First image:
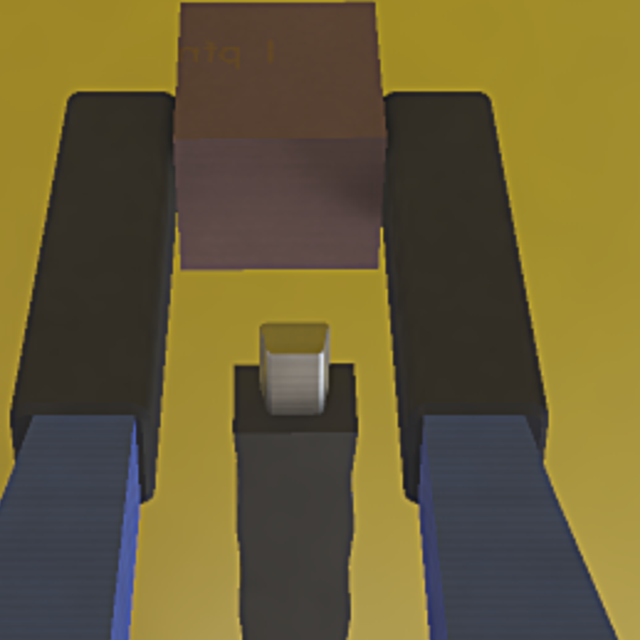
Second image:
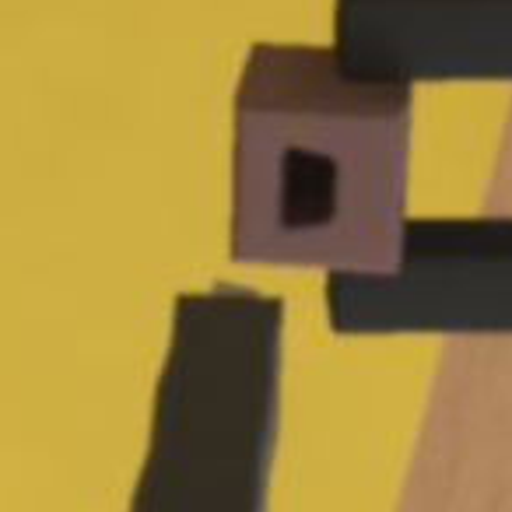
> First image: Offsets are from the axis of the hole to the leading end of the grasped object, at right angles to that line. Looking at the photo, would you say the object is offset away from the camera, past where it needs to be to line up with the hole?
Yes
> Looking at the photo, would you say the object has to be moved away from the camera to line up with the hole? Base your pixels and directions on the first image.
No
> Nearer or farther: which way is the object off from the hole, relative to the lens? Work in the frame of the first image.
Farther
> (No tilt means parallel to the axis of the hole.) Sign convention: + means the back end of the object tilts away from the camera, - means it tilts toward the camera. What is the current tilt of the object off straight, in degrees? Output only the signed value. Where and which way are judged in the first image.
-3
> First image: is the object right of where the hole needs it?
yes
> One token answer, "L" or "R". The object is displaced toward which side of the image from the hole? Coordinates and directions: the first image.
R
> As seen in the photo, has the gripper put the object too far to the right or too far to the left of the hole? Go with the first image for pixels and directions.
It has put it too far to the right.
